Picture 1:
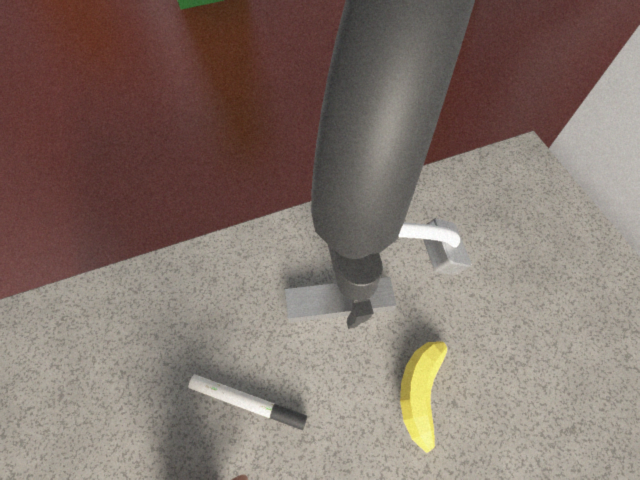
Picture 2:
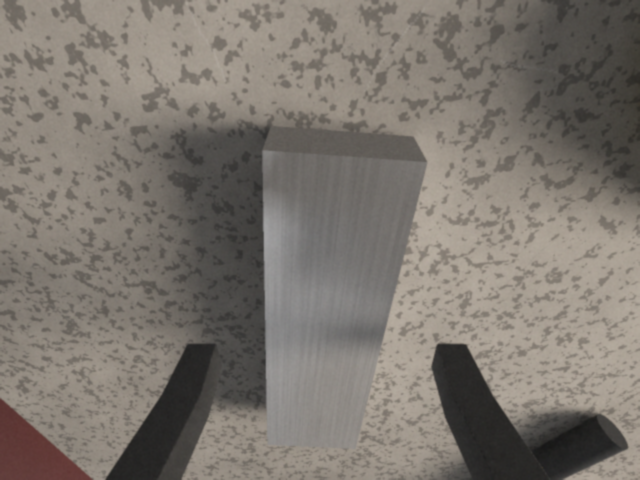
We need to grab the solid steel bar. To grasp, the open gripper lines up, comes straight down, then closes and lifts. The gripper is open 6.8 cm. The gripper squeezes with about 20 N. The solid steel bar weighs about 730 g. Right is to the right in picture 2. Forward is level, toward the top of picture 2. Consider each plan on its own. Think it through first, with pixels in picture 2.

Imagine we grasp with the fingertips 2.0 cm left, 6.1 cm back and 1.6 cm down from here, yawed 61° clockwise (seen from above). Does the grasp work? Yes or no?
Open fingertips: (233, 372) and (317, 447)
Their height above the table: 0.9 cm
Way in: clear.
The fingers overlap it by 0.8 cm from their tips.
They meet a corner or a slope.
That's too steep for friction to hold.
Answer: No

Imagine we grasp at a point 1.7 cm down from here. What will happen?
Open fingertips: (230, 316) and (422, 316)
Their height above the table: 0.8 cm
Way in: clear.
The fingers overlap it by 1.0 cm from their tips.
Width at the pads: 4.0 cm
Once gripped, the pads press on it about 5° from head-on.
Weight: about 730 g
Center of mass: (323, 326), 0.5 cm horizontally from the middle of where it's gripped
The pads can hold that.
Answer: It's held firmly, and lifts cleanly.

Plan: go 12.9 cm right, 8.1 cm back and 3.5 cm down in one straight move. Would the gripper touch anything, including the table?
Path of the gripper's tip: (326, 355) to (575, 403)
Height above the table: 2.5 cm to -1.0 cm
After 3.4 cm, a finger hits the solid steel bar at (284, 360).
Answer: Yes

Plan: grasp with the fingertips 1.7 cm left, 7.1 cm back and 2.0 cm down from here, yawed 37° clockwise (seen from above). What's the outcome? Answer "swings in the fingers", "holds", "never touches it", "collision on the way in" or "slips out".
Open fingertips: (224, 391) and (345, 439)
Their height above the table: 0.5 cm
Way in: clear.
The fingers overlap it by 1.3 cm from their tips.
They meet a corner or a slope.
That's too steep for friction to hold.
Answer: slips out
